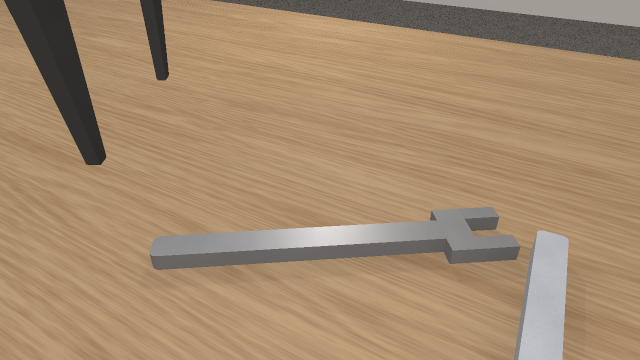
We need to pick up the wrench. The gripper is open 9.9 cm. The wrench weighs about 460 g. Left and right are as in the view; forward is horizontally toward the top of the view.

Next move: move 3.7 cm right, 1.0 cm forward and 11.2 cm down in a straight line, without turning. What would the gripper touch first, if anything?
The table
